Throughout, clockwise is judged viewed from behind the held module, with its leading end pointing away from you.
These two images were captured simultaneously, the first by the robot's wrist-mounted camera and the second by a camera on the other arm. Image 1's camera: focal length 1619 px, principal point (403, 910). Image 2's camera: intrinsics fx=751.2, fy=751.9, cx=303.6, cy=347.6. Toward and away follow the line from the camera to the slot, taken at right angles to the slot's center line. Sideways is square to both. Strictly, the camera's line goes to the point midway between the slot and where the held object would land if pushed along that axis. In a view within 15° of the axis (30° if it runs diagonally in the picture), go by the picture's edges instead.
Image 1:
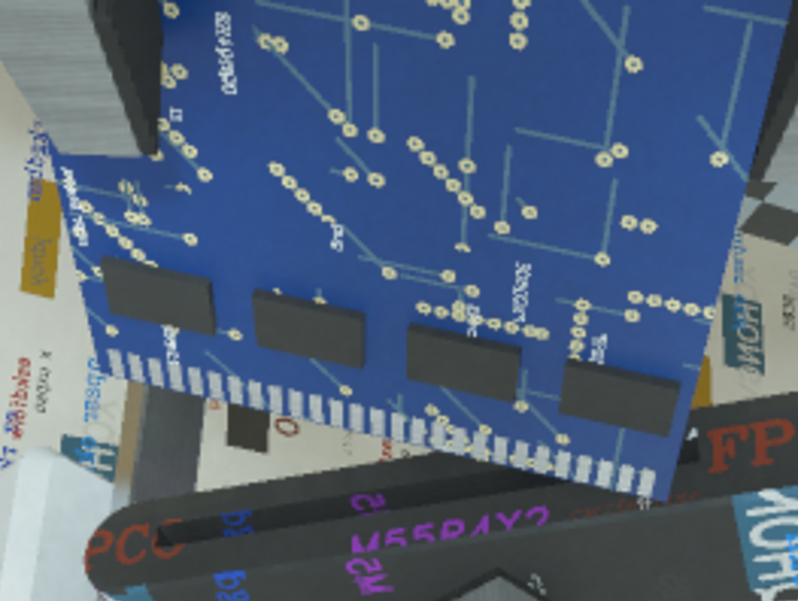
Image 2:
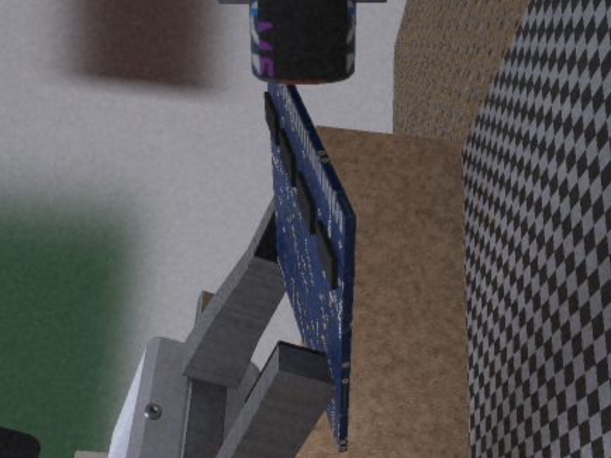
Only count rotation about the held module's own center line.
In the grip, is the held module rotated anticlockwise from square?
No
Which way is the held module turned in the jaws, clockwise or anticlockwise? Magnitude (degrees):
13° clockwise
